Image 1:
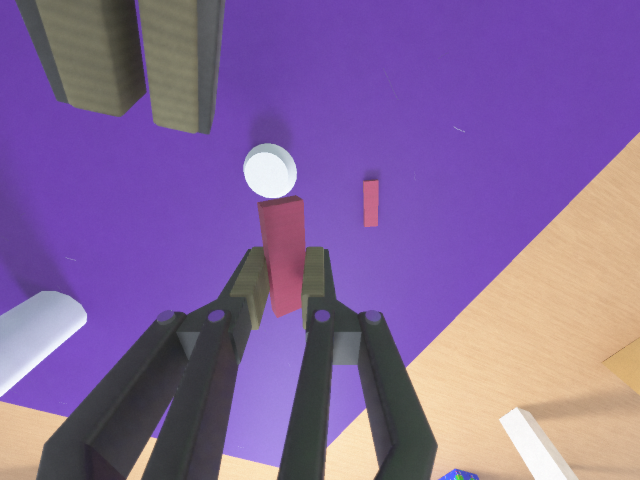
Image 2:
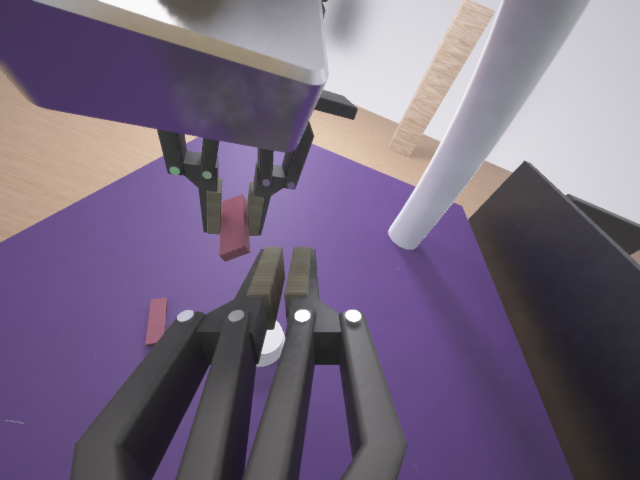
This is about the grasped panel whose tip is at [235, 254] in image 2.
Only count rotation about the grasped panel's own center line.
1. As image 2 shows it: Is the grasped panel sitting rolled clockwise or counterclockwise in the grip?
counterclockwise
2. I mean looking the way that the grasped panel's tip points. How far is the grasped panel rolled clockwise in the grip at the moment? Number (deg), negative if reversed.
+32
